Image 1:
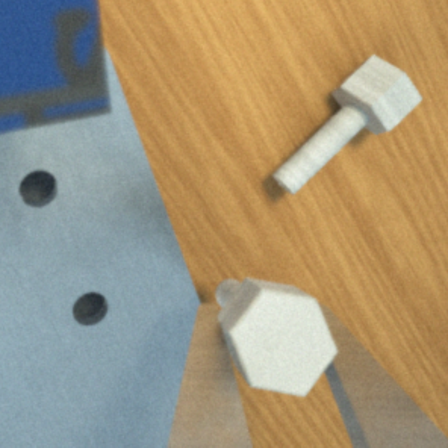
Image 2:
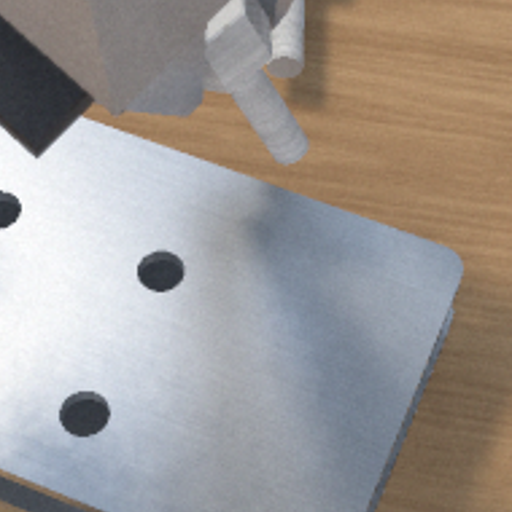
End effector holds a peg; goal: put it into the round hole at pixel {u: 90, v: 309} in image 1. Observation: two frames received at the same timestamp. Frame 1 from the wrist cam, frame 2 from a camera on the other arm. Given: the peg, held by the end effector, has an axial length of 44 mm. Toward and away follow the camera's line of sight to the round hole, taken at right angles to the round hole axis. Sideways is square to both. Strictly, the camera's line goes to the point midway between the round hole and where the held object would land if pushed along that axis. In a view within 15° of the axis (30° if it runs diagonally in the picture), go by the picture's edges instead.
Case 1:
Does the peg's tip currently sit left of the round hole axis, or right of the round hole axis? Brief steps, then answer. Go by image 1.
Tip at (230, 294), round hole at (90, 309)
Gap along the axis ≈ 2.8 mm
Pushed straight in, it lands at (225, 288)
Its miss has a component of 124.8 px right
Scale that way ≈ 3.88 px/mm
Offset = 124.8 / 3.88 = 32.2 mm
Answer: Right
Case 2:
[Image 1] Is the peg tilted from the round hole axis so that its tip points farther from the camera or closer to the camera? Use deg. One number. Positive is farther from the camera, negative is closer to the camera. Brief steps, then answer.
If it were straight, the peg would be seen about 40° from end-on
It's seen about 17° from end-on
Its back end leans 40 - 17 = 23° closer to the camera, so its tip points farther from the camera
Answer: +23
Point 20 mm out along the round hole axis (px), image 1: (111, 359)
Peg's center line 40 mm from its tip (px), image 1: (277, 336)
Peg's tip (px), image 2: (290, 148)
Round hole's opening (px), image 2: (160, 271)
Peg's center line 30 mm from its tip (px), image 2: (229, 56)
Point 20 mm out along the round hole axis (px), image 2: (155, 216)
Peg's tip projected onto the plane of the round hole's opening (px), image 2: (290, 156)
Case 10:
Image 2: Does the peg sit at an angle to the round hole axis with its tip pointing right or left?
Right
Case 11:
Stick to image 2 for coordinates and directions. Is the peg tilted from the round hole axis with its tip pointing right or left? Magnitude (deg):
Right, 24°
